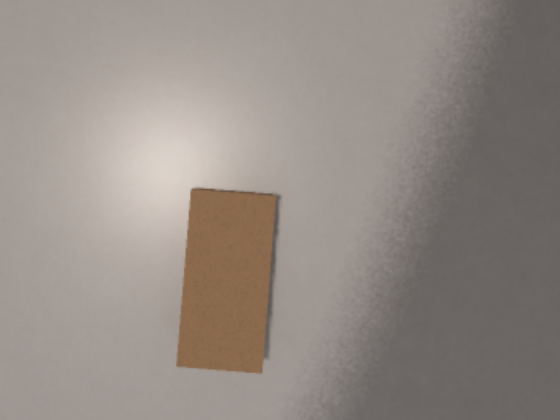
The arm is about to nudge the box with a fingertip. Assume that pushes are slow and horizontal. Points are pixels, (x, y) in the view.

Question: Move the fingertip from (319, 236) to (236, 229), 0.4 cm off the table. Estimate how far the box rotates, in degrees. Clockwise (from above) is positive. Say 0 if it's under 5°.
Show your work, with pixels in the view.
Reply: In the view, it goes mostly left.
The center of mass is at (226, 275). Projected to the push's height, it's at (227, 271).
The push's line passes above the center of mass.
Pushing left, above the center of mass, turns it counterclockwise.
Answer: -35
